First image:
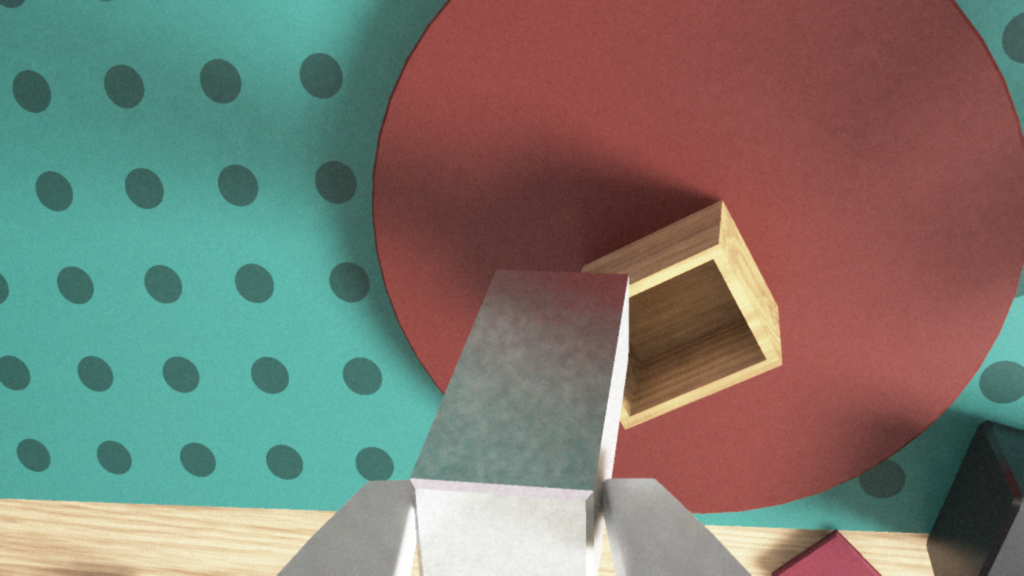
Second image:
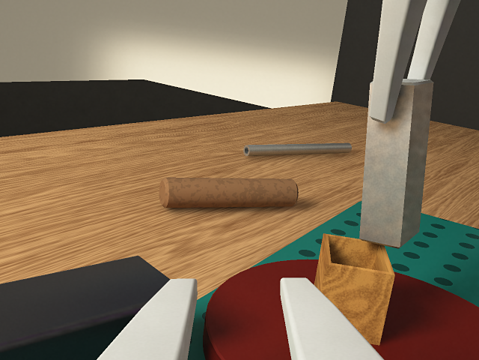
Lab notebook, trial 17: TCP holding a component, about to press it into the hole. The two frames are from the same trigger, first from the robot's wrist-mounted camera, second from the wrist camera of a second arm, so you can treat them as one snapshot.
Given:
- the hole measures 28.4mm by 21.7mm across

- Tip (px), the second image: [389, 237]

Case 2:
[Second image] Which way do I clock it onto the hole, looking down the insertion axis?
Counterclockwise

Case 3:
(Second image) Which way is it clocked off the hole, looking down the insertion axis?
Clockwise
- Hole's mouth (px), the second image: [356, 252]
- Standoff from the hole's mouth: 3.7 mm
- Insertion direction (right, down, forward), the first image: [0.20, -0.34, 0.92]
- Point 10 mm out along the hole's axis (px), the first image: [666, 362]
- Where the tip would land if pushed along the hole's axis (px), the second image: [387, 245]
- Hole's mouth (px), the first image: [670, 340]

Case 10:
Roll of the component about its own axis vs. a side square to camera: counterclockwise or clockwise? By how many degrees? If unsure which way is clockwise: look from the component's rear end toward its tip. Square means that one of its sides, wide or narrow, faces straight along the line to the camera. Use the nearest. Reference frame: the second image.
Clockwise, 19 deg
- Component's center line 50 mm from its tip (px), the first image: [520, 473]
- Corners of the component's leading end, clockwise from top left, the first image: [502, 272], [624, 276], [623, 351], [506, 345]
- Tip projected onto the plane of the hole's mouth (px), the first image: [566, 304]

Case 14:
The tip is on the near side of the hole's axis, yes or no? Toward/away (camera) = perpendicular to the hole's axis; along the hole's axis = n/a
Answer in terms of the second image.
No
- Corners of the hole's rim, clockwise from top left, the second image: [328, 235], [379, 243], [388, 272], [331, 262]
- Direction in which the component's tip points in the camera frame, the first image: [0.17, -0.44, 0.88]

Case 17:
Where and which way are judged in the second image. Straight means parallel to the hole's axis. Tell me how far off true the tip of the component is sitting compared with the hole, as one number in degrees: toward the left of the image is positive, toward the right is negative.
-7°

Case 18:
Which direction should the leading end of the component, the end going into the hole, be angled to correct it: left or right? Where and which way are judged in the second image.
left
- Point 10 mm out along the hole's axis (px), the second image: [361, 229]
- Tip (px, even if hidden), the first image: [563, 311]

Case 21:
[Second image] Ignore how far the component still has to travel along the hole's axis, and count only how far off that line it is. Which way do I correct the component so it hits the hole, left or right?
left

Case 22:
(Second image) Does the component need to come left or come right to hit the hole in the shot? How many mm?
Left, 11.7 mm

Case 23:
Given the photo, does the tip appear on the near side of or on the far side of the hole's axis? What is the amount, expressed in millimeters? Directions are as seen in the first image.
Near side, 0.9 mm

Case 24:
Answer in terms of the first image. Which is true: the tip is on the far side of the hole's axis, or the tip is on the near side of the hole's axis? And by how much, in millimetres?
Near side, 0.9 mm
